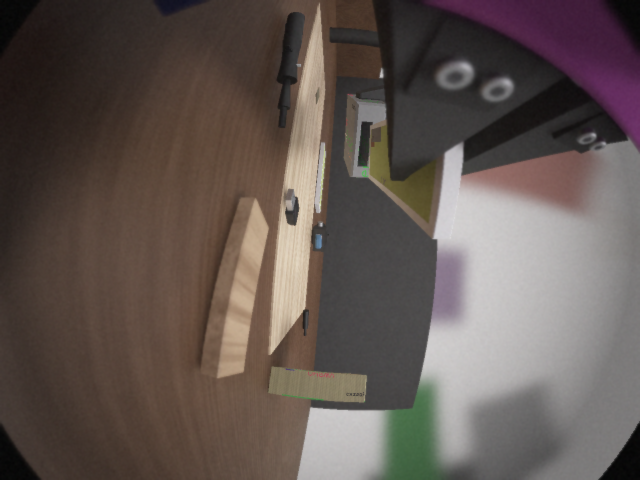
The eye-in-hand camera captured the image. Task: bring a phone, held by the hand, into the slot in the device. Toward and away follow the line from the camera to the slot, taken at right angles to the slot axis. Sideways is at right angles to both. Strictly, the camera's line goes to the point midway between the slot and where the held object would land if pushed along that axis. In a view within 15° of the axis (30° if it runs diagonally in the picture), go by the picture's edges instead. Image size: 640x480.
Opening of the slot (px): x=364, y=145
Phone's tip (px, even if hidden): x=373, y=152
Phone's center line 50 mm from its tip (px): x=387, y=155
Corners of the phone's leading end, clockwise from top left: x=370, y=126, x=377, y=126, x=376, y=177, x=368, y=177
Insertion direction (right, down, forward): [-0.04, -0.69, 0.72]
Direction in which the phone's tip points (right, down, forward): [0.03, -0.41, 0.91]
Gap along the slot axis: 34.2 mm
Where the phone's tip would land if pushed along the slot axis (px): x=365, y=139
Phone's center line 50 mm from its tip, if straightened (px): x=390, y=180

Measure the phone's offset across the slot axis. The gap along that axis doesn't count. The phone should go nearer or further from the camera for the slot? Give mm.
Further, 5.2 mm.

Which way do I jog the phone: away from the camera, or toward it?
away

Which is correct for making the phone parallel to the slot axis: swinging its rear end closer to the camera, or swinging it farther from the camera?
Farther

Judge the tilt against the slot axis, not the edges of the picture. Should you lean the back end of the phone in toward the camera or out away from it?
away
